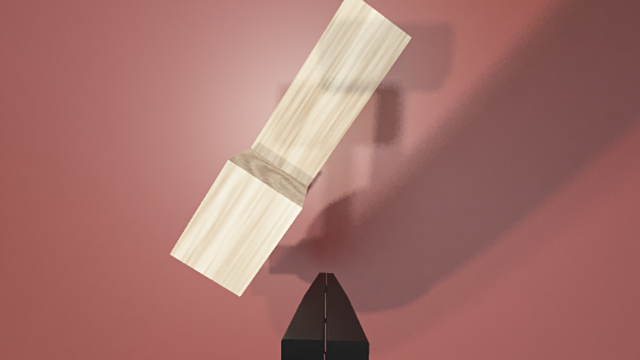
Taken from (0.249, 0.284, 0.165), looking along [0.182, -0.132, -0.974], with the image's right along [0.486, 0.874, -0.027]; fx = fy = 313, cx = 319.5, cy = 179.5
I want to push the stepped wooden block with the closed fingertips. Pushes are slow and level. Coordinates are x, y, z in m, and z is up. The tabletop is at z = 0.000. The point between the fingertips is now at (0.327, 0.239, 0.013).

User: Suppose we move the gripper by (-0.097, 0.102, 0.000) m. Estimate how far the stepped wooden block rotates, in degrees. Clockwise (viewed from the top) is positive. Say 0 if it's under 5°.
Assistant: 0
